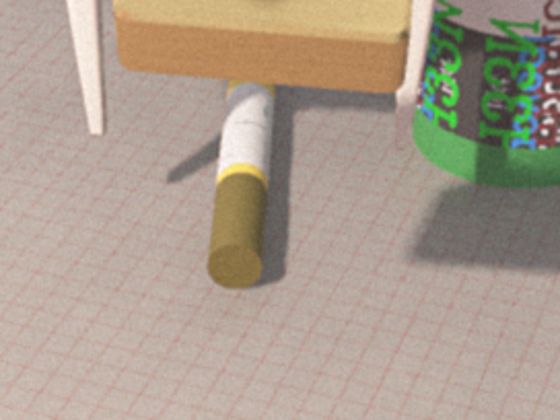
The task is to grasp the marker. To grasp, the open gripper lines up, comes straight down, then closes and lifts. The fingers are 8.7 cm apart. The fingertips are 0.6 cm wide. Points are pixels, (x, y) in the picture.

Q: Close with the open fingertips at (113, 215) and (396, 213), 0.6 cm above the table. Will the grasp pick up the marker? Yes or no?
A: Yes
